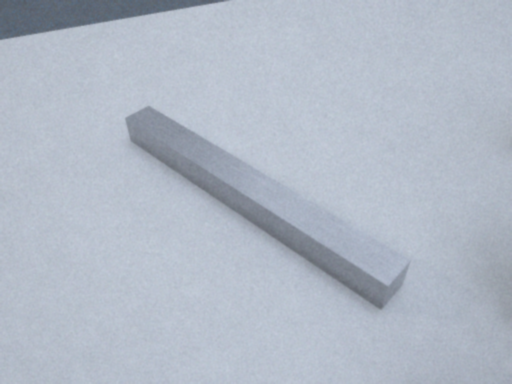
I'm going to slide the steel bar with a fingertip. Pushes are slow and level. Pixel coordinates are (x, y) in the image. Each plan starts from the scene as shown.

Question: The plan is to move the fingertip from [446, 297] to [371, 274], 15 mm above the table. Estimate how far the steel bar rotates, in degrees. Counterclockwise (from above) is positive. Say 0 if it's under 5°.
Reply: 0

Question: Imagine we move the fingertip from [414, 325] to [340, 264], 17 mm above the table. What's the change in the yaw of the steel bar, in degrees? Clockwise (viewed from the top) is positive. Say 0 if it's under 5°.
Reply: 0

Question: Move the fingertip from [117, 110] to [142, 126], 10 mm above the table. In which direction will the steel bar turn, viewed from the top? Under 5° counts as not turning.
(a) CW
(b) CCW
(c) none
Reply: c

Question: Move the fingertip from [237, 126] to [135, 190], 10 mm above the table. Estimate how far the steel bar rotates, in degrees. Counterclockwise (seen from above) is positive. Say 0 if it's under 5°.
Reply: 30

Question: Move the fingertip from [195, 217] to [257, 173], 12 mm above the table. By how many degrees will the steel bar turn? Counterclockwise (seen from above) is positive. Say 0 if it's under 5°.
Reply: -9

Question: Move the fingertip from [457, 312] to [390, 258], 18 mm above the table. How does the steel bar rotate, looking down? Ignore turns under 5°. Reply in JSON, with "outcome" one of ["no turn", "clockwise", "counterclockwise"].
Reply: {"outcome": "no turn"}
